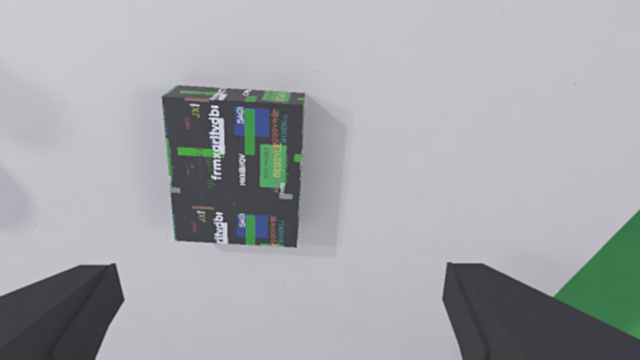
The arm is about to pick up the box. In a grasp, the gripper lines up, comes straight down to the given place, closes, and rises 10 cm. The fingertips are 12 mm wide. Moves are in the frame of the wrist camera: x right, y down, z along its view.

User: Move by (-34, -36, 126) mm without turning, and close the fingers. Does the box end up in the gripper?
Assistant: Yes.

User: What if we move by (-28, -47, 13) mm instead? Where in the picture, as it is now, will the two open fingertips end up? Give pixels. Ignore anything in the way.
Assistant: (45, 109) and (333, 107)

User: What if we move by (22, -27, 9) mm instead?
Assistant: (214, 178) and (514, 176)
